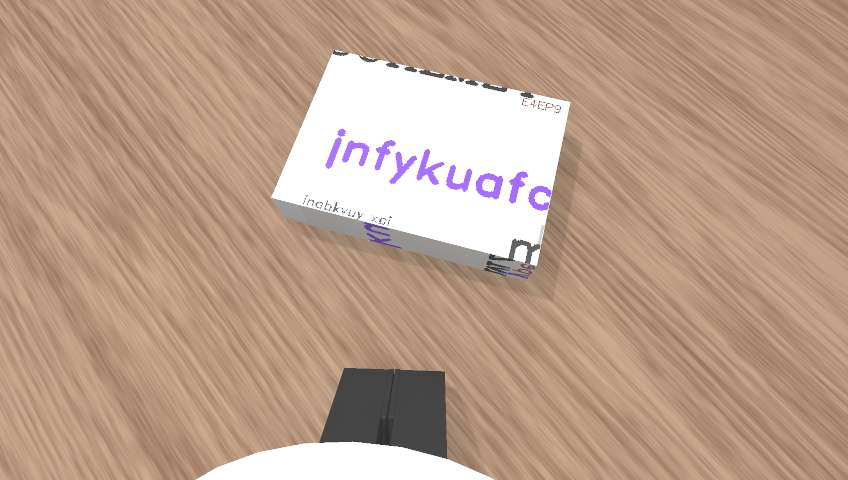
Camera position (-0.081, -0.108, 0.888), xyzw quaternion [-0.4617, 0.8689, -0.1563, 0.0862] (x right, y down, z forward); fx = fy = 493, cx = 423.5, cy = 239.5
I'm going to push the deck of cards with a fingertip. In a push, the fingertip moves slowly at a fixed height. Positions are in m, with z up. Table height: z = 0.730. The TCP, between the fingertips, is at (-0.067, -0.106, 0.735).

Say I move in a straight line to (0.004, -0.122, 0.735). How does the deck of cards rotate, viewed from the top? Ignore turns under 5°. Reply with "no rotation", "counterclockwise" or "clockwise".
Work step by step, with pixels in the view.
The push goes from (394, 385) to (321, 181).
In the view, it goes mostly up.
The center of mass is at (426, 161).
The push's line passes left of the center of mass.
Pushing up, left of the center of mass, turns it clockwise.
Answer: clockwise

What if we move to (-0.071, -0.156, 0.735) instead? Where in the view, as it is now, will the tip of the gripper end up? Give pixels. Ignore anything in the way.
(534, 303)

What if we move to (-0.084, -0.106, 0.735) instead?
(426, 437)

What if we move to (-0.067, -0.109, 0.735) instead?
(405, 378)
